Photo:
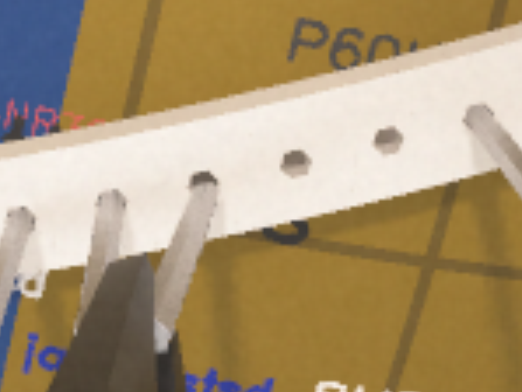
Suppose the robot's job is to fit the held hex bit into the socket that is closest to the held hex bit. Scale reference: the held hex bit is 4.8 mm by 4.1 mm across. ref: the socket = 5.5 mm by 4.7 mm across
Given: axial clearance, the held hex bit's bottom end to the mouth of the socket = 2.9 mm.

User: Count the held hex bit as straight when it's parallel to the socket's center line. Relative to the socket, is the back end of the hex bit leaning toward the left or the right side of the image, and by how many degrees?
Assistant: Toward the left side, 5 degrees
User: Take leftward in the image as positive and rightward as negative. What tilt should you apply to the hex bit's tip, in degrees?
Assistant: 5°
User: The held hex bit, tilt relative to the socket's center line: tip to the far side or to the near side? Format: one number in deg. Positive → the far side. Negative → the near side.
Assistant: 8
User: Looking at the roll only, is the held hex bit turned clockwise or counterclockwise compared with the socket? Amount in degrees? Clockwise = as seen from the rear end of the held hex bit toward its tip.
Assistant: Can't tell exactly from this view: probably between 5° clockwise and 26° counterclockwise. I'd look again from closer, or from another side.
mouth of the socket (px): (203, 184)
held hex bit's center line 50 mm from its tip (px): (173, 279)
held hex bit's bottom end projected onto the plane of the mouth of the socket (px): (206, 188)
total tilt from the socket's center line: 10°
